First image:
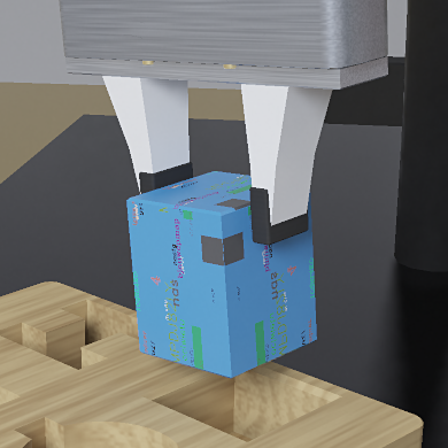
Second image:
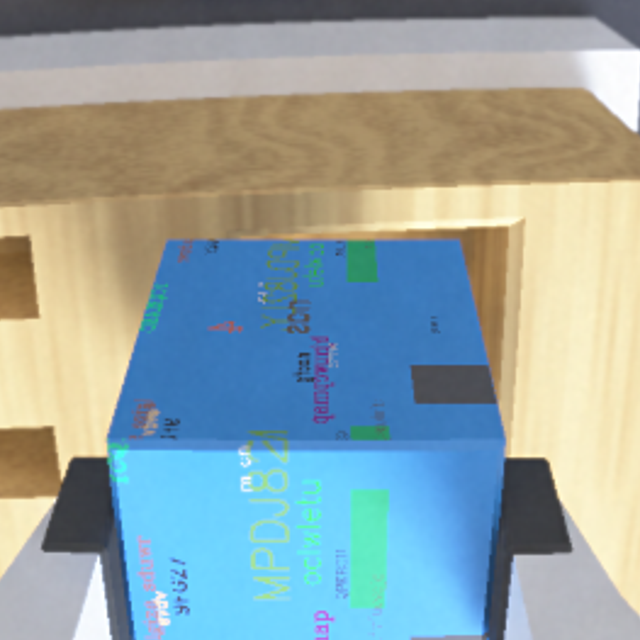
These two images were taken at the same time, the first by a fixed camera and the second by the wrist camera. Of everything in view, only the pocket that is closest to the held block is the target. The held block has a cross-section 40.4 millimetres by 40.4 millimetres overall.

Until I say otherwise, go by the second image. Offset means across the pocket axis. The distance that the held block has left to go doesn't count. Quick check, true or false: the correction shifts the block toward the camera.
False
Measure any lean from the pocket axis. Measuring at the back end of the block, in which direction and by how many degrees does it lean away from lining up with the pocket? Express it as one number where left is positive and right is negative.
+5.5°
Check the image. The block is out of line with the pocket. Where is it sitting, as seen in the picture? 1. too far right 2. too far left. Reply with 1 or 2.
2
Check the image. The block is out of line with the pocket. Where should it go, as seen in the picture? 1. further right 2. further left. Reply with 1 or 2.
1
